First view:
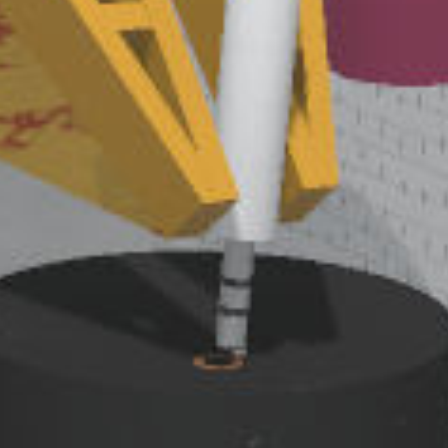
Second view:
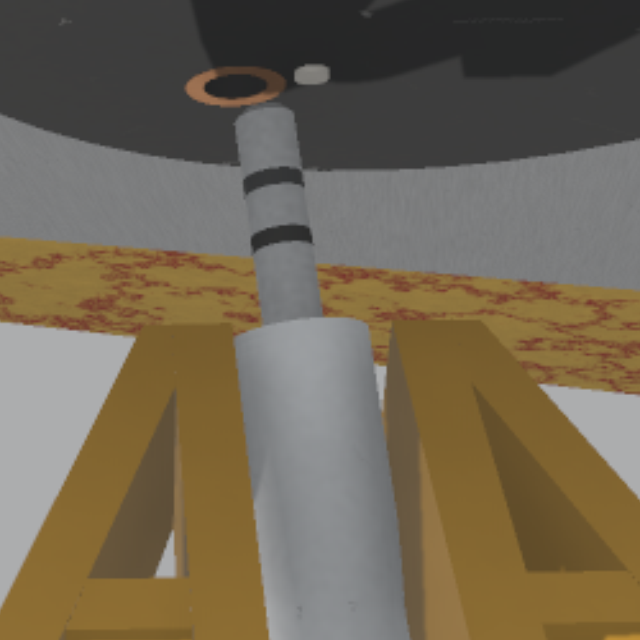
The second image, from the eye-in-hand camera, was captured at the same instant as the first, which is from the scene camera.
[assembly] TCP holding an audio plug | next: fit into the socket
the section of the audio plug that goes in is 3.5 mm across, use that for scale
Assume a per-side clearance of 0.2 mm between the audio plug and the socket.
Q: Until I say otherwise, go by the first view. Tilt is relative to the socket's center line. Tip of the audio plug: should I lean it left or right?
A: Right.
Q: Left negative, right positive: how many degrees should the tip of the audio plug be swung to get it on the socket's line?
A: 5°
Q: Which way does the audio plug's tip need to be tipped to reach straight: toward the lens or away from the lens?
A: Away from the lens, by 4°.
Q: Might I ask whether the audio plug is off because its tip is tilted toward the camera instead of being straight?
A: Yes
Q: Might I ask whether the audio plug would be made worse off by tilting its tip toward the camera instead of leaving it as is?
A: Yes
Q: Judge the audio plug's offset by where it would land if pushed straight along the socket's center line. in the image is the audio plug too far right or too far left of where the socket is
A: too far right
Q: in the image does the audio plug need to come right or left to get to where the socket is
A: left
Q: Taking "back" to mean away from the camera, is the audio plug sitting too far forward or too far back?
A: too far back
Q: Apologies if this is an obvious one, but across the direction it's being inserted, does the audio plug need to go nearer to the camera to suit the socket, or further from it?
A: nearer
